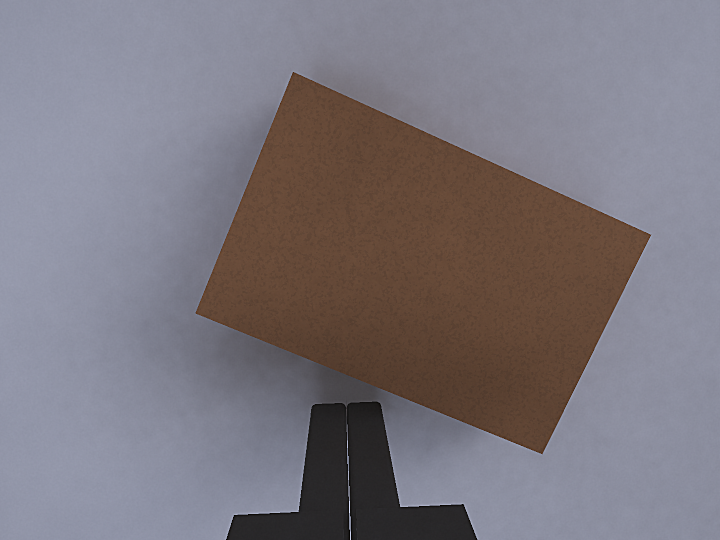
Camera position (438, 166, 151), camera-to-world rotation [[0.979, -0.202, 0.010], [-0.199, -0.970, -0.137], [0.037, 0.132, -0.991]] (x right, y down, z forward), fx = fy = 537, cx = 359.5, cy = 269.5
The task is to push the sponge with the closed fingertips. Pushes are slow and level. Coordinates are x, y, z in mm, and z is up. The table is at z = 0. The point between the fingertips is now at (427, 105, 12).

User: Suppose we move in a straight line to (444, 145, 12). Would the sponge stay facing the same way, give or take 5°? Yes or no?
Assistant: No
